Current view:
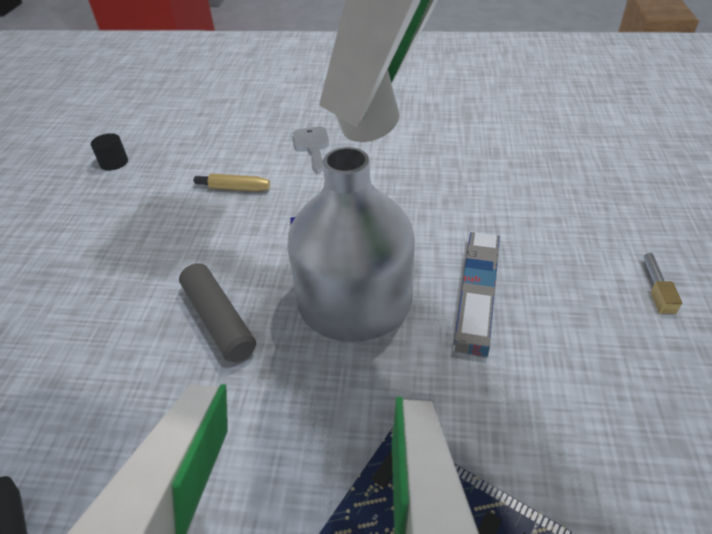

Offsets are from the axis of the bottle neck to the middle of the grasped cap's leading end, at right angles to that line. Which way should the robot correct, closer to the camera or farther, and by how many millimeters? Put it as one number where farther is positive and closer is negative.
-10.6 mm
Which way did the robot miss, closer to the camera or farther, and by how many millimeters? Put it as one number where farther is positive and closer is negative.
+10.6 mm
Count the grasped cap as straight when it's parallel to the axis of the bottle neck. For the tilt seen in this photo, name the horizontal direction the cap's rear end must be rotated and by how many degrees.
Right, 14°
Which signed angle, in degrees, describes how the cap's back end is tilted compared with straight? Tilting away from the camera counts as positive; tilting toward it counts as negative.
-9°
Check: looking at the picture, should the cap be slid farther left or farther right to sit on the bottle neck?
Farther left
